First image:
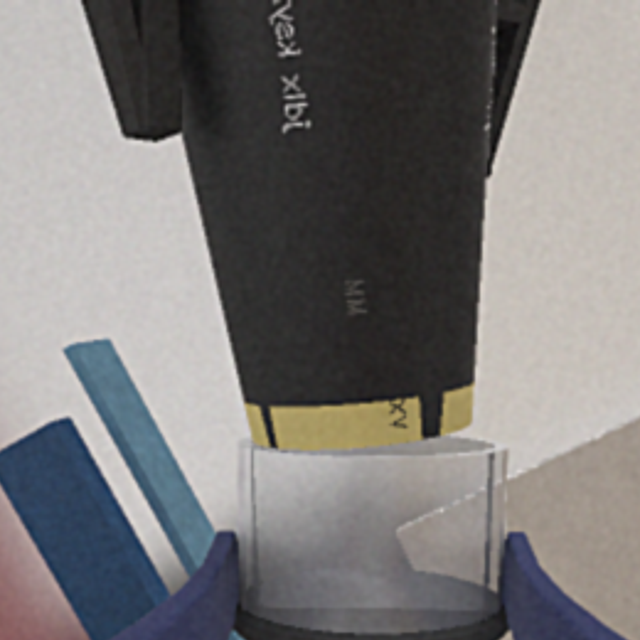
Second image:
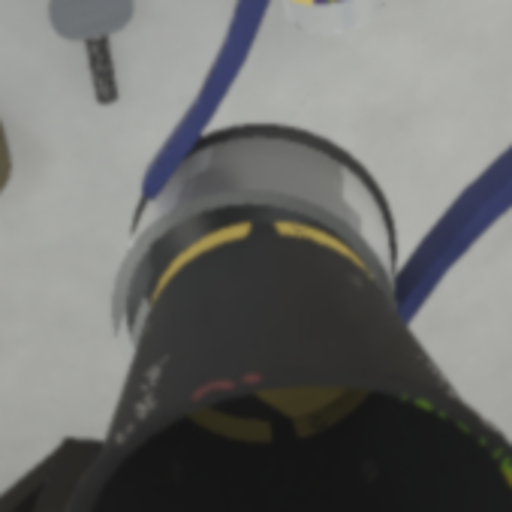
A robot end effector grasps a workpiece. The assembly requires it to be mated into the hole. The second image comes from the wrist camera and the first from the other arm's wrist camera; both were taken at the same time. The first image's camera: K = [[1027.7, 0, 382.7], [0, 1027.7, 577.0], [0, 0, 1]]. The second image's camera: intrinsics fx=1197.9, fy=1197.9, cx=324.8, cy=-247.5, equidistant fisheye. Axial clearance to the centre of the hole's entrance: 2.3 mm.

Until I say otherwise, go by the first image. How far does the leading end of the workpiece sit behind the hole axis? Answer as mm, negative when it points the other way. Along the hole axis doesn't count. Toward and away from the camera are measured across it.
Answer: -1.3
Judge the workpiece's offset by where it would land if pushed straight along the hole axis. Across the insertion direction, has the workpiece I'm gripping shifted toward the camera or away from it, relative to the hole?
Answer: It has shifted toward the camera.
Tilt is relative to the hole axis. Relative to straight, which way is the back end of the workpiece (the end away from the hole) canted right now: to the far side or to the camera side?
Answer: Camera side
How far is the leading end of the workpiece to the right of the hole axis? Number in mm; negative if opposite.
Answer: -1.9
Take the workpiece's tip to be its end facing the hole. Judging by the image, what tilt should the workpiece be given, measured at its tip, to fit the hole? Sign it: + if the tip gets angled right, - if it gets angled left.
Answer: -5°
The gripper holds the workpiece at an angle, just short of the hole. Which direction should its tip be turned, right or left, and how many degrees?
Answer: Left, 5 degrees
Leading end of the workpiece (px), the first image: (362, 429)
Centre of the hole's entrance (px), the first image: (373, 442)
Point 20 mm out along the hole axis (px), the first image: (374, 322)
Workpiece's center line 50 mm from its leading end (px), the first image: (334, 108)
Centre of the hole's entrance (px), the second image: (253, 320)
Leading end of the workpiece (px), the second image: (266, 326)
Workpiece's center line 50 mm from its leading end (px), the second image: (294, 501)
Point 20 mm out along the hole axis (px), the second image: (244, 378)
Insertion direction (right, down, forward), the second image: [0.01, 0.01, 1.00]
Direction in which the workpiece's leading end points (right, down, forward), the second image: [-0.11, 0.01, 0.99]
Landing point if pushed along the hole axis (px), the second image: (267, 320)
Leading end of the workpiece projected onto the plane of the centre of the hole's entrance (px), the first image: (362, 443)
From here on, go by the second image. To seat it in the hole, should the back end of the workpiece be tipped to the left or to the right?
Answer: left
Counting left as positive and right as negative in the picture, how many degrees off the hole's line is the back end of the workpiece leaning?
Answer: -7°
